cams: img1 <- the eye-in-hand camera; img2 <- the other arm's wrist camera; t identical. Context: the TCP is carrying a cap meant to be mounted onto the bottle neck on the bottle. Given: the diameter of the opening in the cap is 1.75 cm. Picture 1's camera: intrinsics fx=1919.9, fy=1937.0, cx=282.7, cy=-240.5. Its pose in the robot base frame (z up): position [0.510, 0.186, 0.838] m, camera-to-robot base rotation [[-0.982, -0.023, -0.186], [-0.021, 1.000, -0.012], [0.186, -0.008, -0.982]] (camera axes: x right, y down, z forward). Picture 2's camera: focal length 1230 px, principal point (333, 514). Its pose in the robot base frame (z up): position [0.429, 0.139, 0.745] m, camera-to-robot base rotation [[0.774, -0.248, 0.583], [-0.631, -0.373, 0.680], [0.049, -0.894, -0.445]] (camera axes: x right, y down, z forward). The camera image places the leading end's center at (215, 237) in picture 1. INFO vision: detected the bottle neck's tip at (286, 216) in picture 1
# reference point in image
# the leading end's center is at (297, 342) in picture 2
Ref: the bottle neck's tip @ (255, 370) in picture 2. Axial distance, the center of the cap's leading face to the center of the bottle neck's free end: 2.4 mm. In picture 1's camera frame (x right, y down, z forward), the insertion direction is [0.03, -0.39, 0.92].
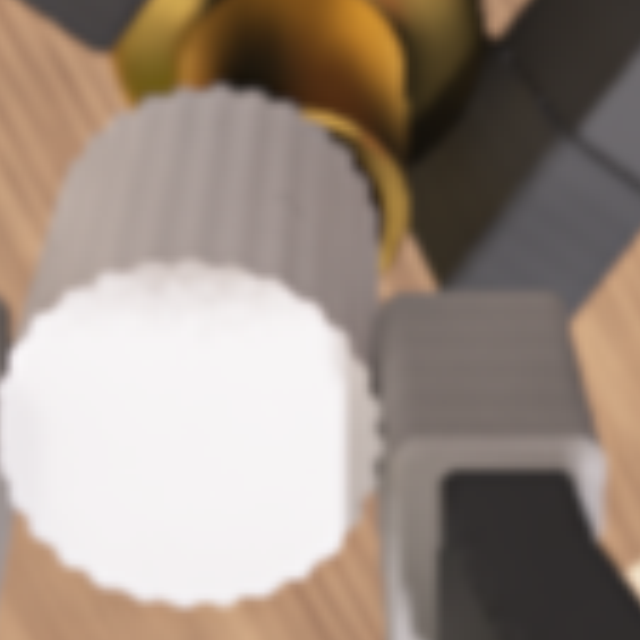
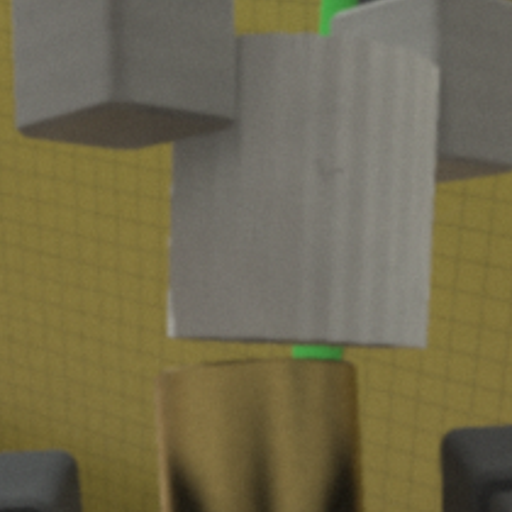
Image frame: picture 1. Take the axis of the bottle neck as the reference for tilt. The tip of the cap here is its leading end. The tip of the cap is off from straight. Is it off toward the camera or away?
away

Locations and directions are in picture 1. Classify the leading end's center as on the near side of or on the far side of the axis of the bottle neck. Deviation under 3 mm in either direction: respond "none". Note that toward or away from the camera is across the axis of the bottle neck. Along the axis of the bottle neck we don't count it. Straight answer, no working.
none
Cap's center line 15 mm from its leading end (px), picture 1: (197, 364)
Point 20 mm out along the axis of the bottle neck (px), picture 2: (241, 122)
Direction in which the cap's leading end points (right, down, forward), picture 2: [-0.04, 0.99, 0.11]
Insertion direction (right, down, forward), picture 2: [0.06, 1.00, 0.01]
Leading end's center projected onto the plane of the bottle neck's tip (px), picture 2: (299, 371)
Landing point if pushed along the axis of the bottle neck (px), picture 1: (218, 215)

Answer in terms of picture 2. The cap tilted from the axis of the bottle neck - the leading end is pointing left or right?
Left
